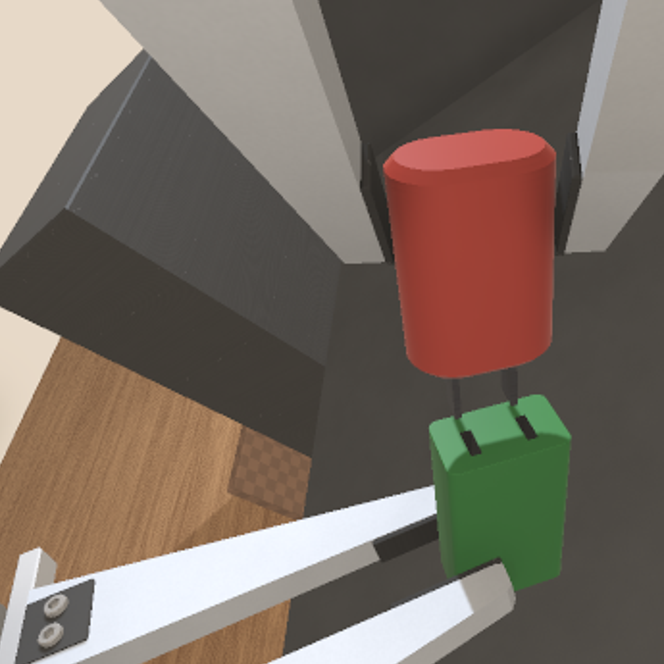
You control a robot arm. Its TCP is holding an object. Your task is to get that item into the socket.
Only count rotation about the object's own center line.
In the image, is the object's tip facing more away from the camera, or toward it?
away
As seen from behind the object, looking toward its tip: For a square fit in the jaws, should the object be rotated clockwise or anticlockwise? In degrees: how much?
15 degrees clockwise
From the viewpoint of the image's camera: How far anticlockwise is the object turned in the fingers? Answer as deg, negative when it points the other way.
15
